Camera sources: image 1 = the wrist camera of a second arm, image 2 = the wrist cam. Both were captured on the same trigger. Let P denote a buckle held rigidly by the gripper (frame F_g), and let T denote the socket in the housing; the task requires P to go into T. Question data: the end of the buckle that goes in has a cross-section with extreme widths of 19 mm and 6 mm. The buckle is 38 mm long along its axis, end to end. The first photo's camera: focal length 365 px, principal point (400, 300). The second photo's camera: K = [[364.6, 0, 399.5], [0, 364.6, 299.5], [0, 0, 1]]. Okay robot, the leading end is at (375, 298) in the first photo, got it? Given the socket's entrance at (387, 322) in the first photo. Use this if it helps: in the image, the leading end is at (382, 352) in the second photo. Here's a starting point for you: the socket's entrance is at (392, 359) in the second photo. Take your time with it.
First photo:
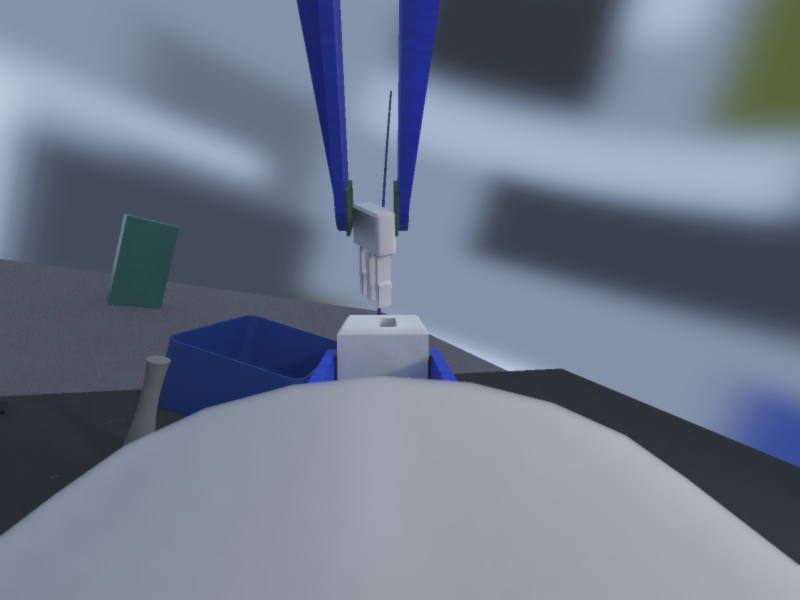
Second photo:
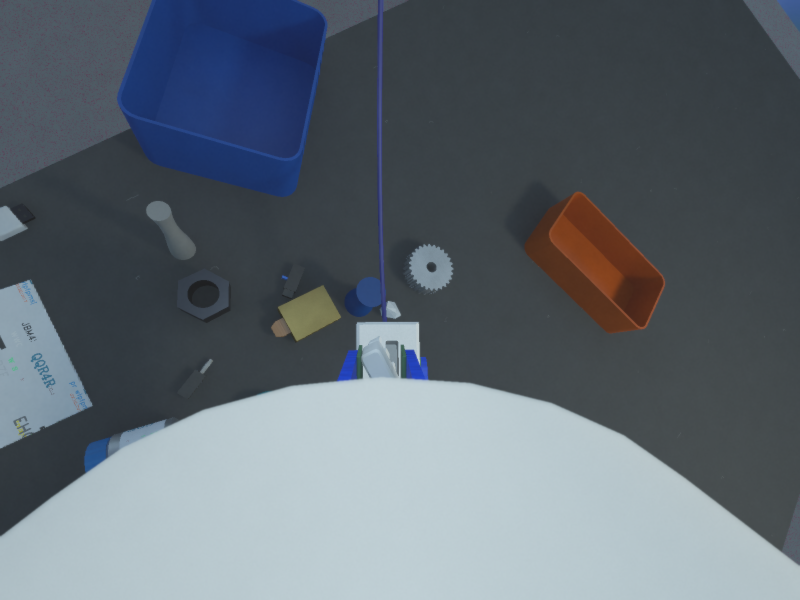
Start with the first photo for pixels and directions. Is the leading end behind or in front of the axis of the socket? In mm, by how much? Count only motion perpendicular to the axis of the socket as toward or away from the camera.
2.8 mm behind
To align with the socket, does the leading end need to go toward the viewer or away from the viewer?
Toward
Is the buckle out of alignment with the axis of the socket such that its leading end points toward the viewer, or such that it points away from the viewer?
Away
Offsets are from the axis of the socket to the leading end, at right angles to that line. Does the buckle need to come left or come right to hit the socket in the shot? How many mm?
Right, 5.2 mm
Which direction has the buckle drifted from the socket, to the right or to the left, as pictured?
It has drifted to the left.
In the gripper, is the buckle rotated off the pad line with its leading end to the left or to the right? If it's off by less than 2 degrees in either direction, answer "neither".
neither
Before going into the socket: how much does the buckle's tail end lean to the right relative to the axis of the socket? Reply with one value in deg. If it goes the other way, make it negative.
-1.2
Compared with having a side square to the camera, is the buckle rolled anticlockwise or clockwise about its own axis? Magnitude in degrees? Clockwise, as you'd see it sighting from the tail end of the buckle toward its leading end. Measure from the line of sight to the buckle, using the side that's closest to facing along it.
25.2 degrees anticlockwise
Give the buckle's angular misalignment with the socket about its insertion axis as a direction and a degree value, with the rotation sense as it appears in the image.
anticlockwise 26.8 deg
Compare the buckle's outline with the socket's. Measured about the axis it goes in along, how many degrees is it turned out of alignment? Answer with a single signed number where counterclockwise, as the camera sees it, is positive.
+26.8 degrees
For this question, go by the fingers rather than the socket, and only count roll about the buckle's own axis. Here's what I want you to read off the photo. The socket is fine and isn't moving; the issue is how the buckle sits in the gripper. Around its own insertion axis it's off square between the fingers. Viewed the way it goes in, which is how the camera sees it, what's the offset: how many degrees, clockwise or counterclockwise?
27.0 degrees counterclockwise
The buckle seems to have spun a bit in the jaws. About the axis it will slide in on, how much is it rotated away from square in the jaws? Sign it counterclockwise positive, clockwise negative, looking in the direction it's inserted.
27.0°
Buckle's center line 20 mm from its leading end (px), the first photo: (373, 253)
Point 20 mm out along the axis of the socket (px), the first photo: (387, 274)
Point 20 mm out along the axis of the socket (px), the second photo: (393, 356)
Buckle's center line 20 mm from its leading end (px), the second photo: (381, 364)
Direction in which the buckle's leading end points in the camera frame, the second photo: [-0.04, -0.12, 0.99]
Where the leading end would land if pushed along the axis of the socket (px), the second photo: (382, 354)
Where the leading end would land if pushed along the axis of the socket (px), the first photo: (375, 321)
